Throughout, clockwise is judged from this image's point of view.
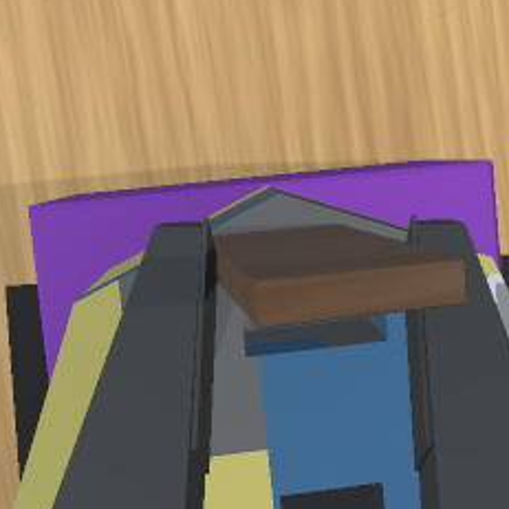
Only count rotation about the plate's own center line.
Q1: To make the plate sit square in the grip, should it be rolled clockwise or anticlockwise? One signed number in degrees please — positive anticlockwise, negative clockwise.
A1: -4
